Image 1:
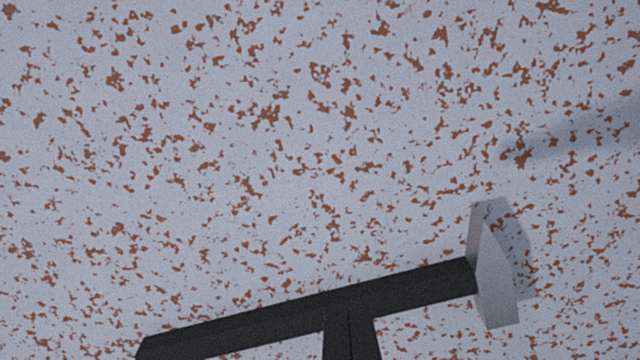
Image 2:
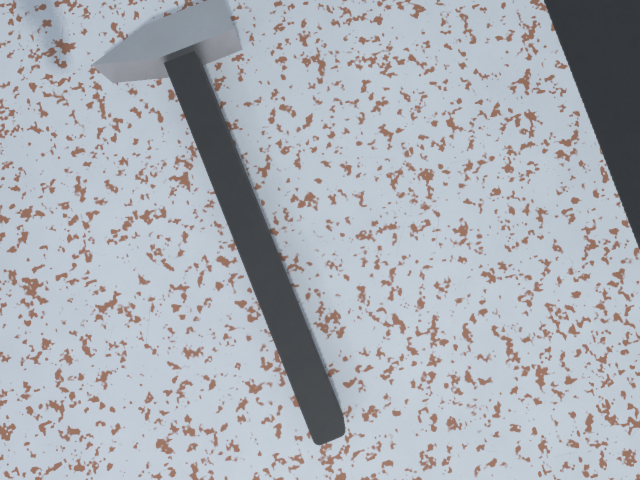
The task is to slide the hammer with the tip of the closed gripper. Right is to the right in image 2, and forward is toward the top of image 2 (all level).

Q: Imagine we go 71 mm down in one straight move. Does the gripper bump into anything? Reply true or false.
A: false
